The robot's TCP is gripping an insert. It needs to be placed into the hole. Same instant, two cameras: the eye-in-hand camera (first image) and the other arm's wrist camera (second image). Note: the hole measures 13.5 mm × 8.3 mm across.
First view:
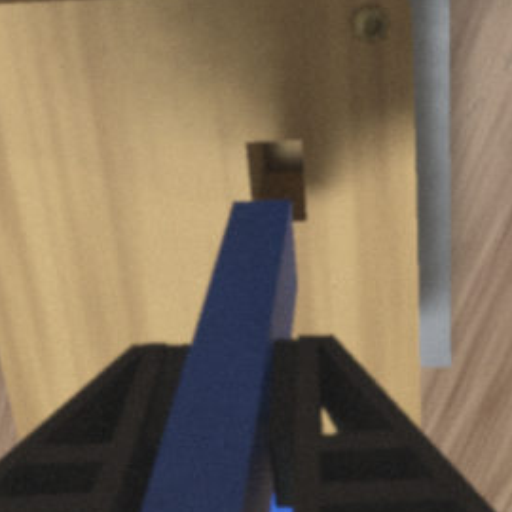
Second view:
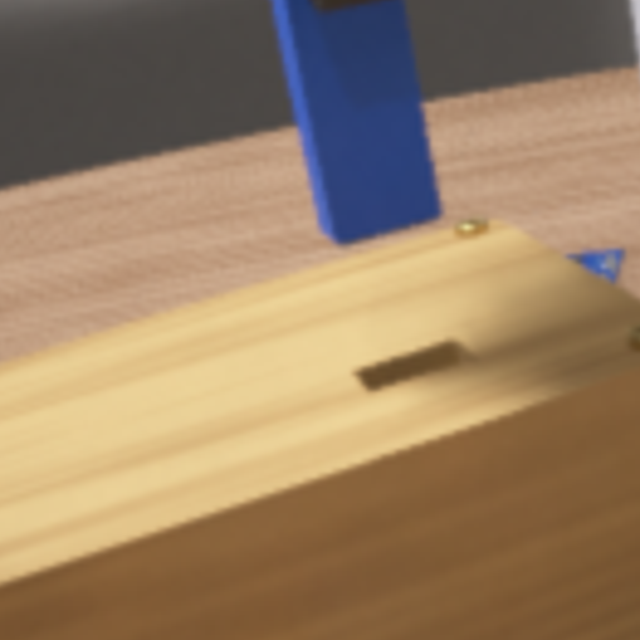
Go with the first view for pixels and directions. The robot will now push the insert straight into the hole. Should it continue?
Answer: Yes. It's lined up and straight, so guide it straight in.
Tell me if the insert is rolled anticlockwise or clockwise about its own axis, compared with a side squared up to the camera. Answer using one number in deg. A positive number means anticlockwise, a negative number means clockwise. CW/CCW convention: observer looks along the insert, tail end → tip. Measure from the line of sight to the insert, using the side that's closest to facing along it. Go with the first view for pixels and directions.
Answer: 15
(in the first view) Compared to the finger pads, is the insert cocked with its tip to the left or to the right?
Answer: right
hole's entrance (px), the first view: [276, 182]
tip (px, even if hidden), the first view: [266, 240]
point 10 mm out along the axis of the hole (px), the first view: [270, 214]
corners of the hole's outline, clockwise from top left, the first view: [245, 142], [301, 140], [307, 221], [253, 222]
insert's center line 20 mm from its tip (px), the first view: [248, 333]
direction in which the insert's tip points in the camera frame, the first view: [0.08, -0.37, 0.93]
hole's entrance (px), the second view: [413, 364]
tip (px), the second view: [382, 228]
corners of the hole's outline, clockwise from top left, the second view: [350, 370], [454, 337], [477, 358], [369, 393]
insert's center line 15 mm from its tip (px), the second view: [356, 99]
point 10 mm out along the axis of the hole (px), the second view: [395, 285]
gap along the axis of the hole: 16.9 mm
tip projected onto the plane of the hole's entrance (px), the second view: [412, 365]
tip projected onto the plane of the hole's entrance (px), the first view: [278, 183]
